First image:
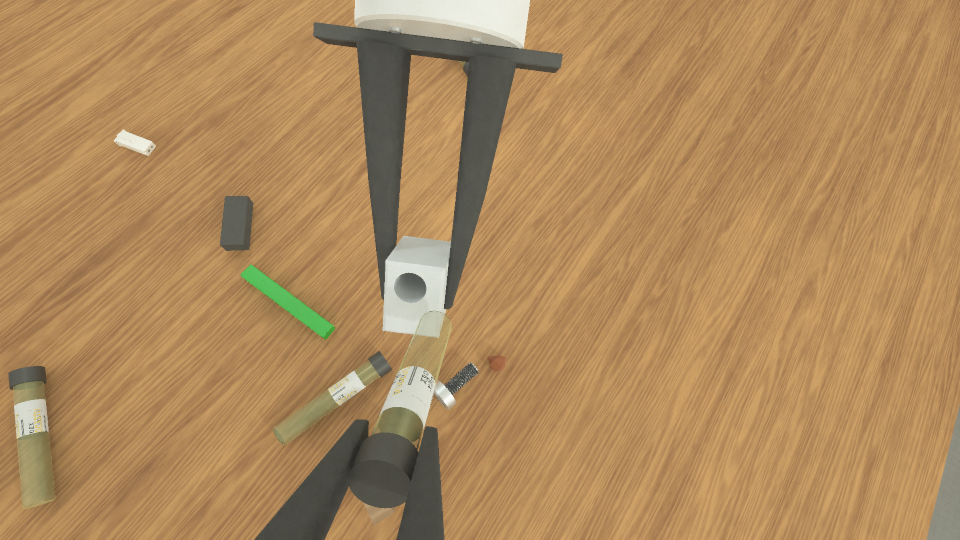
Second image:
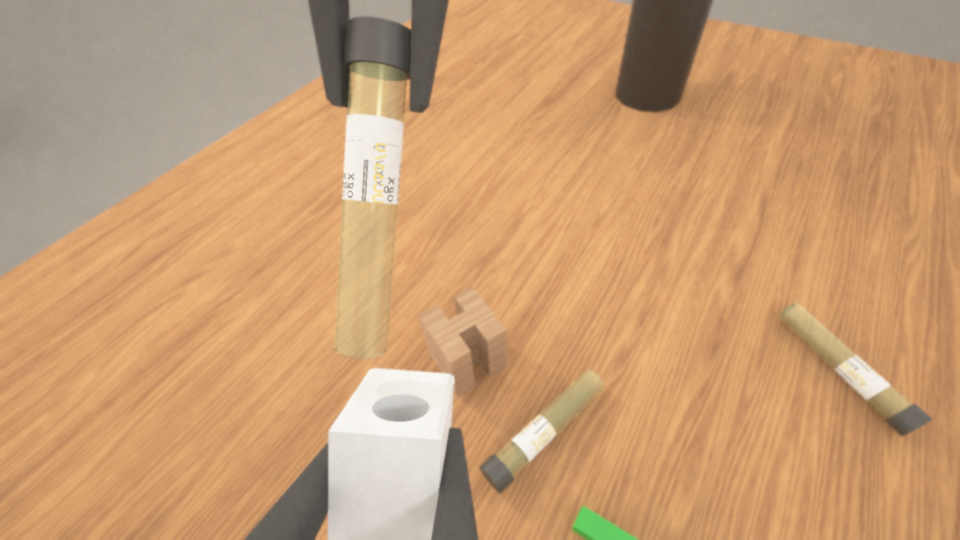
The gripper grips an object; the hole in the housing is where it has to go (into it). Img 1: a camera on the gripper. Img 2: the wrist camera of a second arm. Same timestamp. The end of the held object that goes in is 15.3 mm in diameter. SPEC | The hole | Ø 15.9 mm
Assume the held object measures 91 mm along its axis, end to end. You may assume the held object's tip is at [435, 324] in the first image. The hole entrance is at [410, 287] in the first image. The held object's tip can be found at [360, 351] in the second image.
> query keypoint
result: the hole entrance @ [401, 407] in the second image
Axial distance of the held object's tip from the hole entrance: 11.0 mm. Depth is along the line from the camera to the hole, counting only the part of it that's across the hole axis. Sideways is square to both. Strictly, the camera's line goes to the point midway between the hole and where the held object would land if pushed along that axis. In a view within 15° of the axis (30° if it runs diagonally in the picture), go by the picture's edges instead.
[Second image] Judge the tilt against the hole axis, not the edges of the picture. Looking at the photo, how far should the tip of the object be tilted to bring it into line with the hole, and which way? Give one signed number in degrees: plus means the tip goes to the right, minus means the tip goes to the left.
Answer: 2°
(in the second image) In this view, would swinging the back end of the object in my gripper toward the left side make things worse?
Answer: No
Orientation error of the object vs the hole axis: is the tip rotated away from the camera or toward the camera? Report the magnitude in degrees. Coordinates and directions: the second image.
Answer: toward, 1°
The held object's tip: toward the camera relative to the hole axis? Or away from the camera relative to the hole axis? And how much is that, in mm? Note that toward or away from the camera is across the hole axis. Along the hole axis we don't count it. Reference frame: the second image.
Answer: away, 15 mm
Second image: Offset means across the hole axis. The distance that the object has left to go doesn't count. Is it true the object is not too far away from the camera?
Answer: No
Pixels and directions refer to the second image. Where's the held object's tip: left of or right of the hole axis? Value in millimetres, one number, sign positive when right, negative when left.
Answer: -12
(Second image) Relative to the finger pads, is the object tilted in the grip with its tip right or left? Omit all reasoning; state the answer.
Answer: left
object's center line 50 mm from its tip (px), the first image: [412, 391]
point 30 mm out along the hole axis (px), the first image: [396, 316]
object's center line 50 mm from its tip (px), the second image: [371, 183]
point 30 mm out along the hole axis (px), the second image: [404, 303]
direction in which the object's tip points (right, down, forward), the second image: [-0.10, 0.98, 0.15]
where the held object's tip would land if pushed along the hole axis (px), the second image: [360, 384]
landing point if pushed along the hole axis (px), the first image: [438, 313]
